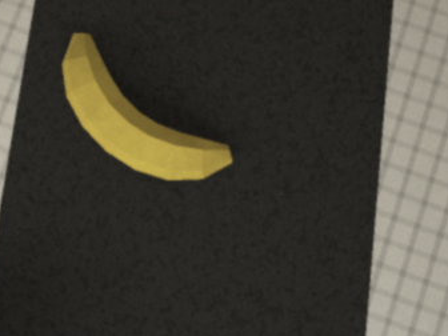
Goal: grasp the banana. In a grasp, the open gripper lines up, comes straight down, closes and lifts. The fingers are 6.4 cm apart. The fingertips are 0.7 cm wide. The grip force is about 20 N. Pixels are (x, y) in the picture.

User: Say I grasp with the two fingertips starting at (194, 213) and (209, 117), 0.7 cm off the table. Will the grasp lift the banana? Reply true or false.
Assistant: true
